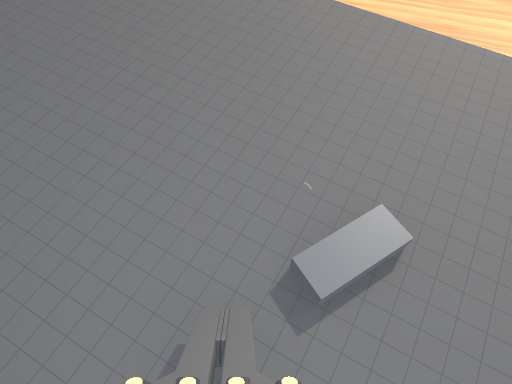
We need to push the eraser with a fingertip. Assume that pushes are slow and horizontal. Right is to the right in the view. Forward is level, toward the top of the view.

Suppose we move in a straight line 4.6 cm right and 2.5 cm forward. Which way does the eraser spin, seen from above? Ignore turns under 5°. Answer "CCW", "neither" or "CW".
neither

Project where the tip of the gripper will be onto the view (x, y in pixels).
[324, 267]
